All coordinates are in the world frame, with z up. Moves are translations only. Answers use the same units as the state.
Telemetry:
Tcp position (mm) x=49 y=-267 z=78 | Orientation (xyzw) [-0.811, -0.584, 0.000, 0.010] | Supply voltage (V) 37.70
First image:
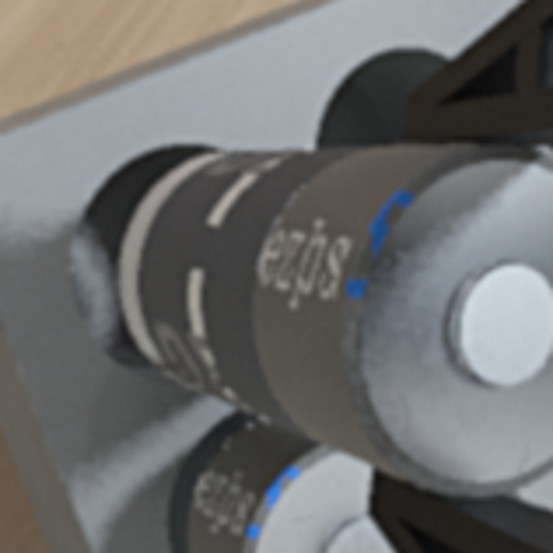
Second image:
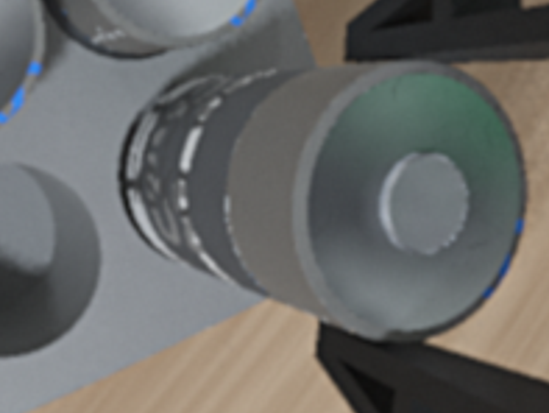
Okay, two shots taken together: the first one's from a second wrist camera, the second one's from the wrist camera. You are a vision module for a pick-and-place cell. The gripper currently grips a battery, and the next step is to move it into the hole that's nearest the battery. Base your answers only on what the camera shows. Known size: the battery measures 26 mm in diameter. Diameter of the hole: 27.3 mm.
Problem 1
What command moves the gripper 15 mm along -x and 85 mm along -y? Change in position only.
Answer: x=-15 y=-85 z=0

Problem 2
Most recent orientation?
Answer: [-0.811, -0.584, 0.000, 0.010]
